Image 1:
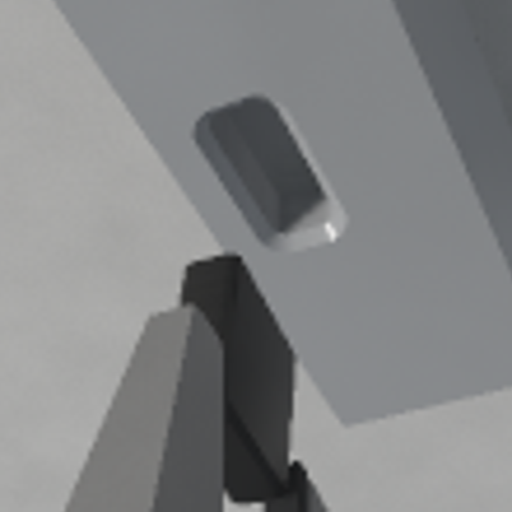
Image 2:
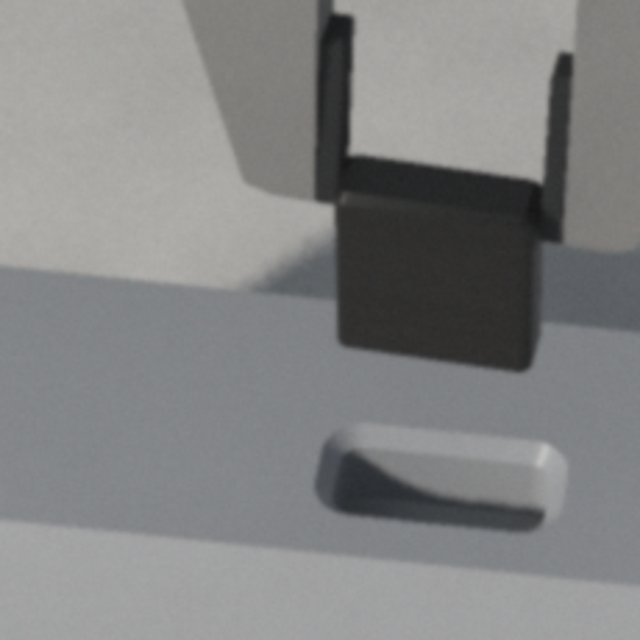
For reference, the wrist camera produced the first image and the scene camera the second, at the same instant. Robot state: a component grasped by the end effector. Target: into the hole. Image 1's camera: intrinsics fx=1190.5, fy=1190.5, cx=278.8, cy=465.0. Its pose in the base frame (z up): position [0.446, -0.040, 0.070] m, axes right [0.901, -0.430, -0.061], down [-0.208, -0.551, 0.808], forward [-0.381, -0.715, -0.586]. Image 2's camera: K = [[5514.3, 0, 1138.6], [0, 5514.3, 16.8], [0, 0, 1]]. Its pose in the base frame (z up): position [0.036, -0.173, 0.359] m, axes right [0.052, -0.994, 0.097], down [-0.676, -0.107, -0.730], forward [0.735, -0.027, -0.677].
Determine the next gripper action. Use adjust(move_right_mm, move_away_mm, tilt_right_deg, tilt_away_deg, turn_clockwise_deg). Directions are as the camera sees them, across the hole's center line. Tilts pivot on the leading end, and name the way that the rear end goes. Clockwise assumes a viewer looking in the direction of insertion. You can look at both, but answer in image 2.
adjust(0.4, 2.0, 1, 0, -4)
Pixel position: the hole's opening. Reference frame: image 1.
(272, 179)
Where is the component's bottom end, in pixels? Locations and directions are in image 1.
(243, 310)
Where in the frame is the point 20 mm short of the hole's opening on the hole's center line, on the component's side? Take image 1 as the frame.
(261, 297)
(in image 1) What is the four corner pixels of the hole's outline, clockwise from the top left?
(200, 127), (268, 102), (339, 227), (276, 247)
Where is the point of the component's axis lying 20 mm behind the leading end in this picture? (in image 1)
(226, 451)
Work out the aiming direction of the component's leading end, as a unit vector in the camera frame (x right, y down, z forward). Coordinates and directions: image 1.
[0.07, -0.80, 0.60]
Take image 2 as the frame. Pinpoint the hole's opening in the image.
(441, 477)
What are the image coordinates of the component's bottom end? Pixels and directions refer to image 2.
(439, 341)
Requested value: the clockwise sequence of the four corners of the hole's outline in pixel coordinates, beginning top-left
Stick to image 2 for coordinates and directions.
(342, 433), (554, 455), (542, 522), (328, 500)
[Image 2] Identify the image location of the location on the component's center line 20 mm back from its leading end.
(439, 190)
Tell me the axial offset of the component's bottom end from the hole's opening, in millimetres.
21 mm
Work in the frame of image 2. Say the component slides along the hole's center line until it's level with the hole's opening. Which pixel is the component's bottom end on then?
(437, 493)
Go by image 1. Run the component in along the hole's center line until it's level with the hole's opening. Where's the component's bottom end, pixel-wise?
(257, 183)
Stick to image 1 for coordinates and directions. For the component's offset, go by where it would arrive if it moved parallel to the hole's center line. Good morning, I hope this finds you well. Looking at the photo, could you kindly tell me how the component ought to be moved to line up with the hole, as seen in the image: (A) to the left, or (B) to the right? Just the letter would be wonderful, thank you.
B
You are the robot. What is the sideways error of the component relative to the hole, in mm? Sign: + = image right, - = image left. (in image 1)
-2 mm
